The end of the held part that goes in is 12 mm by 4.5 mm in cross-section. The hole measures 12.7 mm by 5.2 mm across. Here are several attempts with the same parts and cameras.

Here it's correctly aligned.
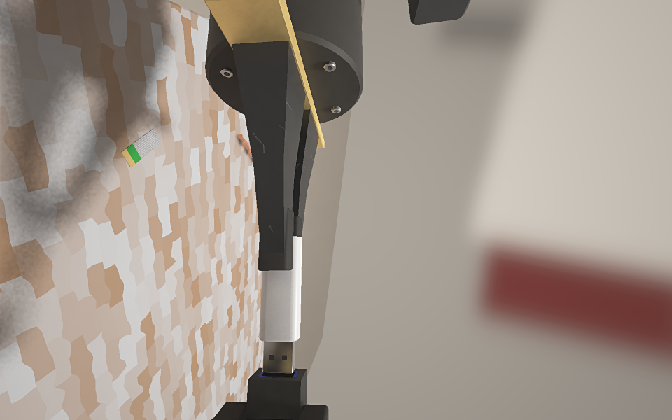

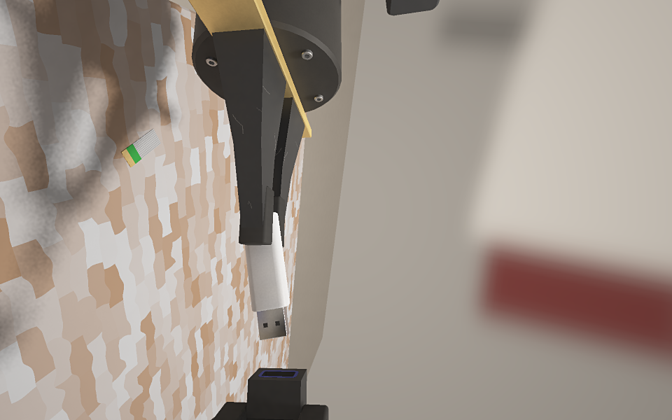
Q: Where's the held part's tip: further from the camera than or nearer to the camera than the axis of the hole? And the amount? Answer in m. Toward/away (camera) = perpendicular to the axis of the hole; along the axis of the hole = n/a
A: further, 0.008 m

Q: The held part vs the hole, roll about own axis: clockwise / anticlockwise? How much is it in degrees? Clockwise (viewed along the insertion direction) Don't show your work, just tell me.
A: clockwise, 1°

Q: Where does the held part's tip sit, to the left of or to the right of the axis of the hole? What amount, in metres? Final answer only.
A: left, 0.002 m

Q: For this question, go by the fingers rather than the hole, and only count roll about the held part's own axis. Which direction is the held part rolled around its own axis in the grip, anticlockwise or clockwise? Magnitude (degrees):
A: 0°

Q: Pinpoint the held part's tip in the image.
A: (274, 336)

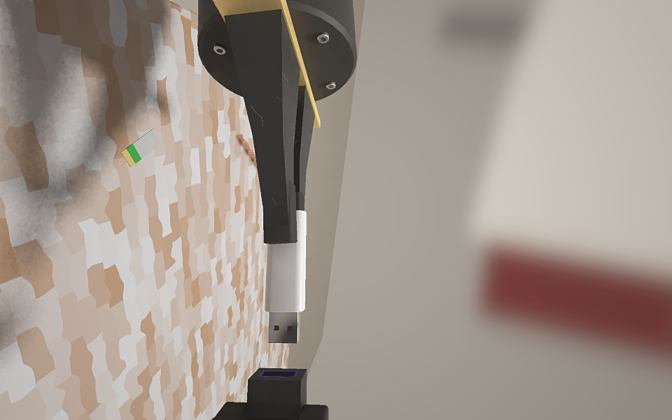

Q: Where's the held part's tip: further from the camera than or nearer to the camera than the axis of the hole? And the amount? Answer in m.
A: 0.000 m

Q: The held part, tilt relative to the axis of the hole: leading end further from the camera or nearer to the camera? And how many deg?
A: 0°

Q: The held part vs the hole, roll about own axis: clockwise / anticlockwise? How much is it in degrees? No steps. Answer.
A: 0°

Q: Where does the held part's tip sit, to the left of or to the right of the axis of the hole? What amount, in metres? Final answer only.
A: right, 0.002 m

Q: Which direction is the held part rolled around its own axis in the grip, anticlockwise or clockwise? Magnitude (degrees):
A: 0°

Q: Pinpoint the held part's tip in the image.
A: (284, 341)

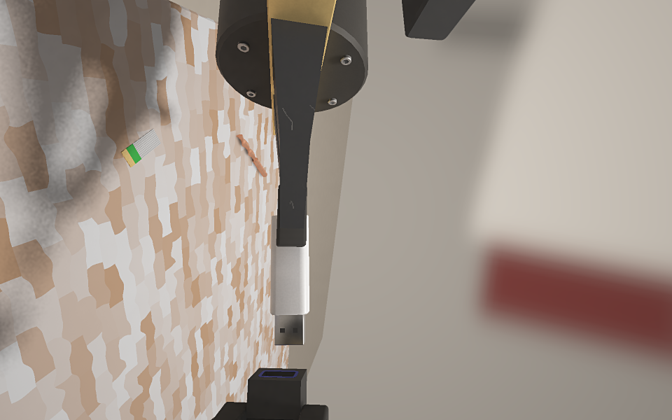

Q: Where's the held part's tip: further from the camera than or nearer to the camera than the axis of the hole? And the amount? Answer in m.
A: further, 0.002 m

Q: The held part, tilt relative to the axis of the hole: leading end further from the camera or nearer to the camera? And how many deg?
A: 0°

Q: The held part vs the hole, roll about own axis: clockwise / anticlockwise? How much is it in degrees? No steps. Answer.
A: 0°

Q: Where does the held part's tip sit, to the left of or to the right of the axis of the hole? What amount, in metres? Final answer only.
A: right, 0.004 m

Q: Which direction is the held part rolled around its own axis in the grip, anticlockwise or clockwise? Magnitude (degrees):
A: clockwise, 15°

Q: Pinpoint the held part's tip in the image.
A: (290, 343)

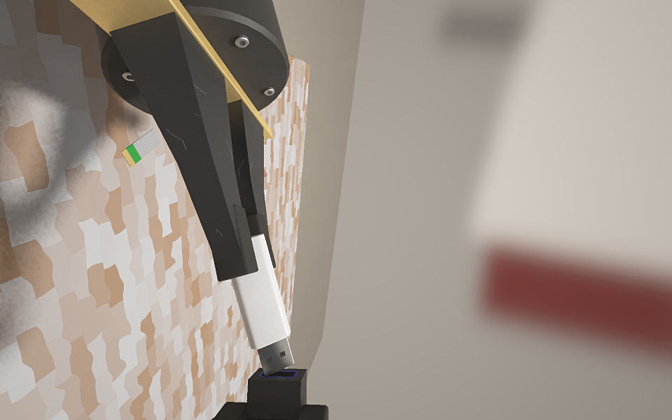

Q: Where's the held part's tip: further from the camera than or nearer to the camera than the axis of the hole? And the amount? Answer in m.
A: 0.000 m

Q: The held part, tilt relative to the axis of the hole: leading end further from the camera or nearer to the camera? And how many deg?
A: further, 11°

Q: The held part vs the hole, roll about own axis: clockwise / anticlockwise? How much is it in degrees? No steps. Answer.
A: anticlockwise, 24°

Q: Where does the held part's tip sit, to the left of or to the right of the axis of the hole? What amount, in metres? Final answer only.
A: 0.000 m

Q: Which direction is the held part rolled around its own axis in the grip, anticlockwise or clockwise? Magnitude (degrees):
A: anticlockwise, 22°

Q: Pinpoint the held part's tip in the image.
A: (279, 367)

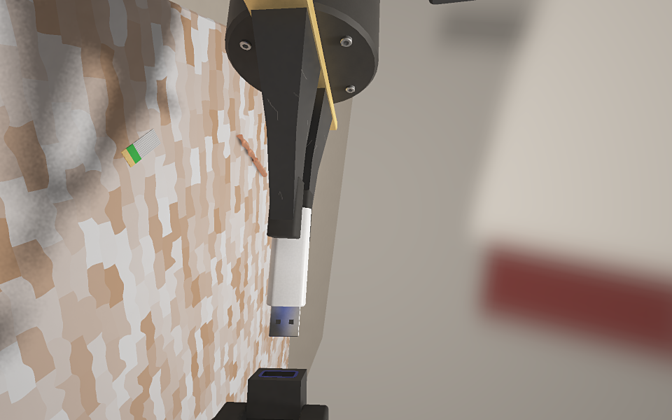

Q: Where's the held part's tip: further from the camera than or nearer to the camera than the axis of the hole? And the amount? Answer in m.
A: further, 0.002 m

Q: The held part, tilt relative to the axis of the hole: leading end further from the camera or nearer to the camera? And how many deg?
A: further, 1°

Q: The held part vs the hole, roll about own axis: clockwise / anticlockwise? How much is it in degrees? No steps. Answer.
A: anticlockwise, 15°

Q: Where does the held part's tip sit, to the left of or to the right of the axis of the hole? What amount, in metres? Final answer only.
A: right, 0.001 m

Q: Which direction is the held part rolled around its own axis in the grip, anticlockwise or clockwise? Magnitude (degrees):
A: anticlockwise, 17°

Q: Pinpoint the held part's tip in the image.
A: (283, 335)

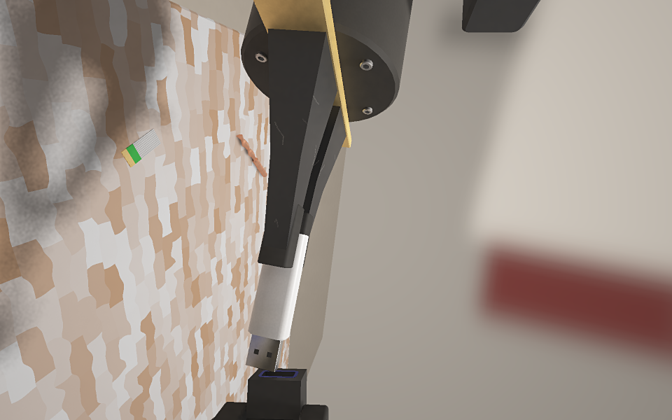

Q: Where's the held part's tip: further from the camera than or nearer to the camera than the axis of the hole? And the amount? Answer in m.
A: nearer, 0.001 m

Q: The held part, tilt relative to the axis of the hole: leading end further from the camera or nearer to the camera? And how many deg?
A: further, 3°

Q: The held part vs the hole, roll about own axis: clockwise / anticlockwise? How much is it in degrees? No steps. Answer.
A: clockwise, 2°

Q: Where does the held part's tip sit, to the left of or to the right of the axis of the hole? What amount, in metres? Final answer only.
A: left, 0.007 m

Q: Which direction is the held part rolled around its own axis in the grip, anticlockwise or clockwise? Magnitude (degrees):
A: 0°

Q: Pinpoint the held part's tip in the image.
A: (261, 367)

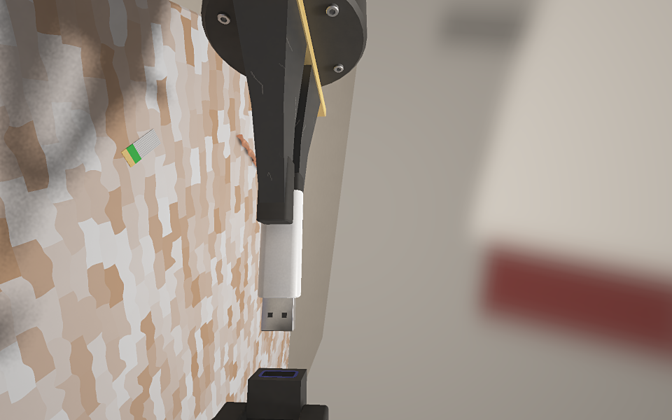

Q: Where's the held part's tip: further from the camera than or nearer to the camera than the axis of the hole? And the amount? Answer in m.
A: nearer, 0.010 m

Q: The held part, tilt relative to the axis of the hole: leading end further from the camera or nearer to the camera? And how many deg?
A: 0°

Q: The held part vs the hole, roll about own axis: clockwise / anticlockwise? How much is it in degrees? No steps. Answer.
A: anticlockwise, 1°

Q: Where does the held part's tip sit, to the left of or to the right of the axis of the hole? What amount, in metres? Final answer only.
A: left, 0.001 m

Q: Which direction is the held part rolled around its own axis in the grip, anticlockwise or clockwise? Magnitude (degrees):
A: anticlockwise, 2°

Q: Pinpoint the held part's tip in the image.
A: (278, 330)
